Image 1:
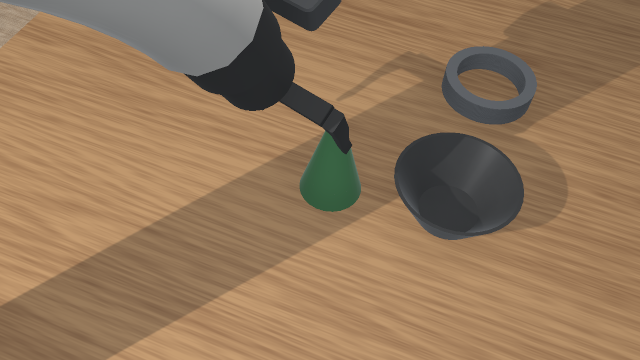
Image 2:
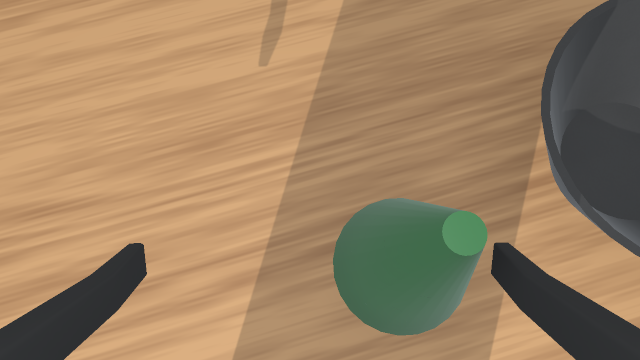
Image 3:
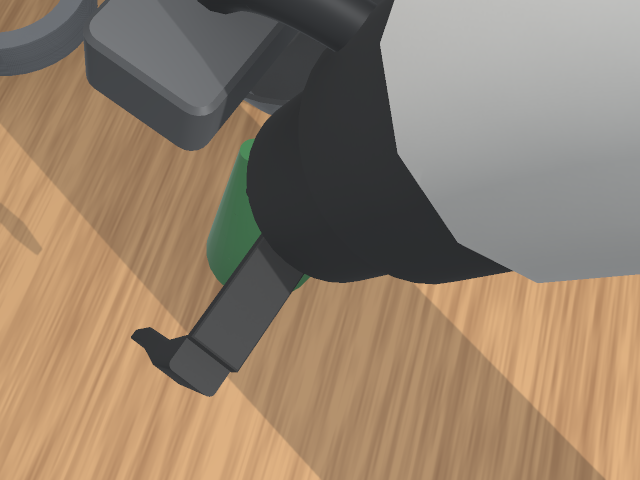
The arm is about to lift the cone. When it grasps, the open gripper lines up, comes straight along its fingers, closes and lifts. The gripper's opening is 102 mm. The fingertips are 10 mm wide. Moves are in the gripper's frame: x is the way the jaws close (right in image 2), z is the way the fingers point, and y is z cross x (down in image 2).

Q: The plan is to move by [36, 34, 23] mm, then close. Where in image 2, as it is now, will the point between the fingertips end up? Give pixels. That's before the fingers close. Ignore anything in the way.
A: [418, 318]

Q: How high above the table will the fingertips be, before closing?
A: 37 mm

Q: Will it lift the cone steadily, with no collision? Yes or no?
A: No

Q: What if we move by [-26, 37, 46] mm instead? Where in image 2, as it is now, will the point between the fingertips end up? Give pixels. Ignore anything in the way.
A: [256, 294]

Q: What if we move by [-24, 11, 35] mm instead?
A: [256, 247]

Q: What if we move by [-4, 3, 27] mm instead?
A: [308, 235]
